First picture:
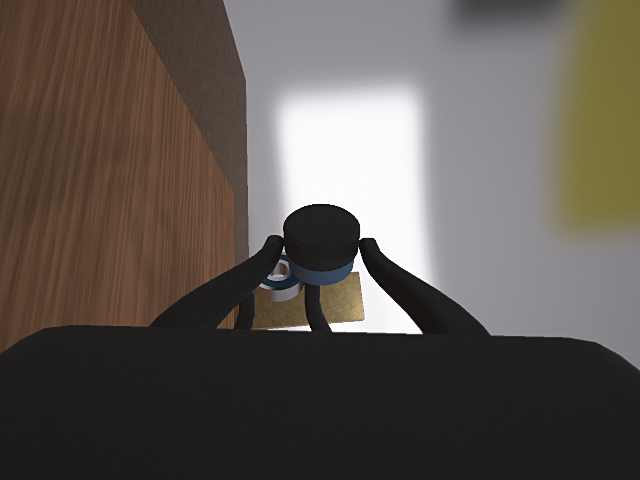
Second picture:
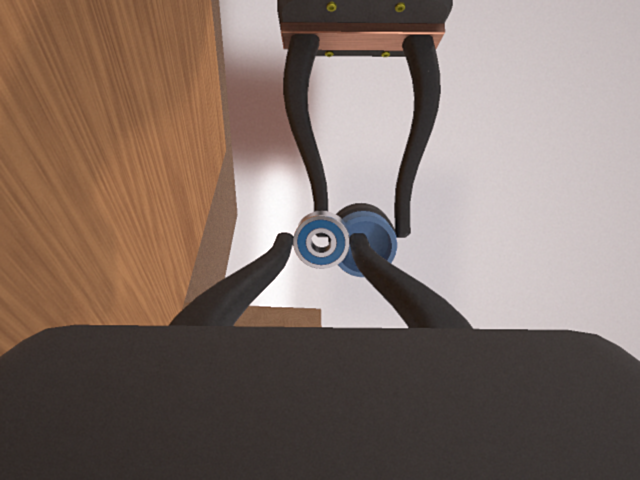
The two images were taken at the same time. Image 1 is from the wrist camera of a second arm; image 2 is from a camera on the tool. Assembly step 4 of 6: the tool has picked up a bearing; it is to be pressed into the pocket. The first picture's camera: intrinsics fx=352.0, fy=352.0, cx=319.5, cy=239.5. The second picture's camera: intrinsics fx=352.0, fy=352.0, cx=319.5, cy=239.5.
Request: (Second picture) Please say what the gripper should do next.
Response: Tilt the bearing's back end 2° right, pivoting on its leading end. Move the bearing 19.3 mm right and 9.7 mm farther from the camera. Then guide it straight in.

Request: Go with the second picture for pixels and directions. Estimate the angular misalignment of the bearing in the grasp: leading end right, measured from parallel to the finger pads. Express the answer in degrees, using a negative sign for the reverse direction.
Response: +2
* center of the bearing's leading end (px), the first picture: (277, 269)
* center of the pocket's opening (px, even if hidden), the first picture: (321, 261)
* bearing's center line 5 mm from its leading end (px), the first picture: (277, 276)
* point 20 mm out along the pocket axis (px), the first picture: (320, 289)
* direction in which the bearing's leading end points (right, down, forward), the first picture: [0.05, -0.75, -0.66]
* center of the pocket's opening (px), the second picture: (364, 247)
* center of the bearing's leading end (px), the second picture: (321, 237)
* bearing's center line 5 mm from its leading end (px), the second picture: (321, 240)
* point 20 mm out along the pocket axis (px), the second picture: (370, 262)
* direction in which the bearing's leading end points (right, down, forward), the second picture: [0.04, -0.32, 0.95]
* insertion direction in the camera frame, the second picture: [0.00, -0.31, 0.95]
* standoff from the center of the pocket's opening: 0.9 mm
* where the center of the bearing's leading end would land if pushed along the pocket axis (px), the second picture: (321, 236)
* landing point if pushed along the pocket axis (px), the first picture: (277, 268)
